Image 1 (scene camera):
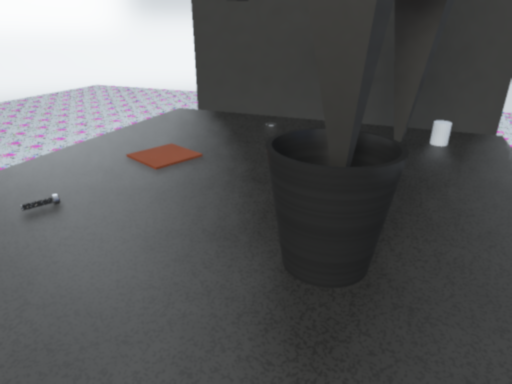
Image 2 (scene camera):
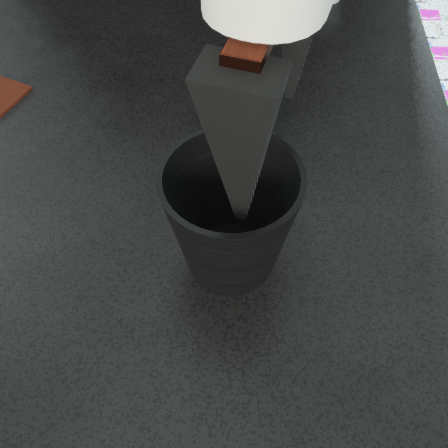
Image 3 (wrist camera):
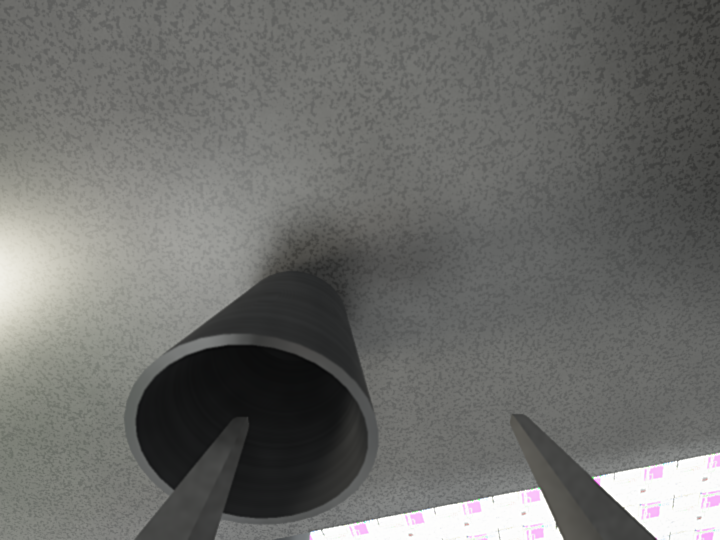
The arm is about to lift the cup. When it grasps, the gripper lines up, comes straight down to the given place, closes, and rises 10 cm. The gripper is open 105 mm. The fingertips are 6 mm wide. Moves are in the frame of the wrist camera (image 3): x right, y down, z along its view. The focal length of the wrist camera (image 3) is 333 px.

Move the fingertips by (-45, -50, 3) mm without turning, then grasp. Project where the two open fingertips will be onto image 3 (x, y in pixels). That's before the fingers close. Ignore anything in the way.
(139, 294) and (397, 292)

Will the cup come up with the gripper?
No.
